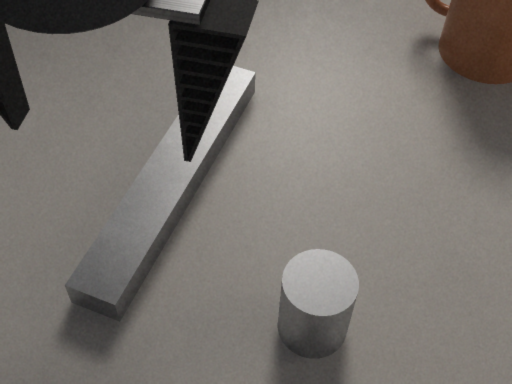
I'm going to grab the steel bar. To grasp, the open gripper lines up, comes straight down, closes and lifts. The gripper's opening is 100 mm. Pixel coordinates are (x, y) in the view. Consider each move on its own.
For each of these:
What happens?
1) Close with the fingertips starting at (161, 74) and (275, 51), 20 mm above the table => It slips out as the fingers close.
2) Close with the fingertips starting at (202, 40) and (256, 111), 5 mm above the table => It slips out as the fingers close.
